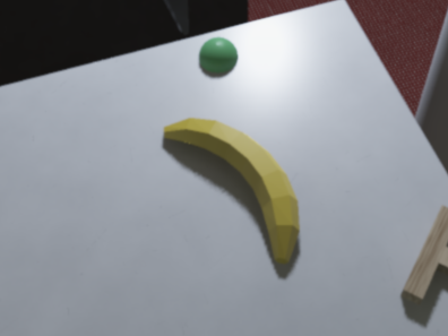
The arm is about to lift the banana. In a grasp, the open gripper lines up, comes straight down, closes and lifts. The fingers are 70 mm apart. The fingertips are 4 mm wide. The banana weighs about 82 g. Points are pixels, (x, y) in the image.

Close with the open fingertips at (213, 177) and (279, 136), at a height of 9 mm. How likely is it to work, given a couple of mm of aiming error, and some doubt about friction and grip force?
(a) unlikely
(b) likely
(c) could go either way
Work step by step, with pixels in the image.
Way in: clear.
The fingers overlap it by 19 mm from their tips.
Width at the pads: 32 mm
Once gripped, the pads press on it about 10° from head-on.
Weight: about 82 g
Center of mass: (246, 168), 13 mm horizontally from the middle of where it's gripped
The pads can hold that.
Answer: b
